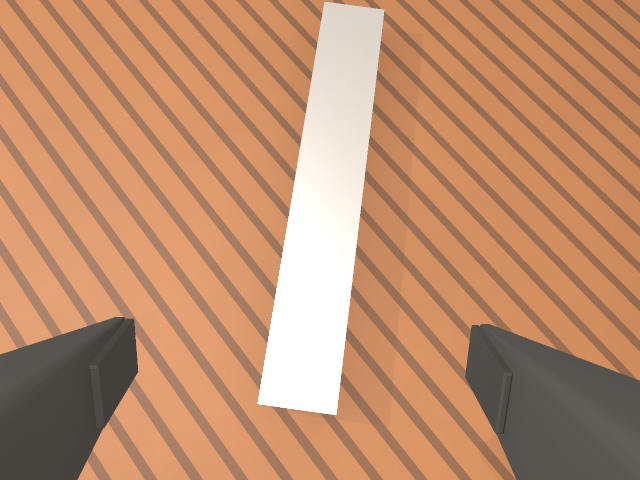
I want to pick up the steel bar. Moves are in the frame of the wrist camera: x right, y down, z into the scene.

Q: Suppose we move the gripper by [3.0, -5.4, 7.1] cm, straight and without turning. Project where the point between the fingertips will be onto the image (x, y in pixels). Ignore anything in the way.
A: [389, 161]

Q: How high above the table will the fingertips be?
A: 2.9 cm

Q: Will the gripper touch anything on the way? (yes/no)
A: no

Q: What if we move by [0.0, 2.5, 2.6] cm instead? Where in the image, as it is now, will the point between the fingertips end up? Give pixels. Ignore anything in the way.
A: [306, 417]

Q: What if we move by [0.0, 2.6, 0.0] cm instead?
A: [303, 458]

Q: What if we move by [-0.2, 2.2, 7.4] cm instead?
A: [305, 364]

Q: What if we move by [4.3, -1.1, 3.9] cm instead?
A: [446, 287]
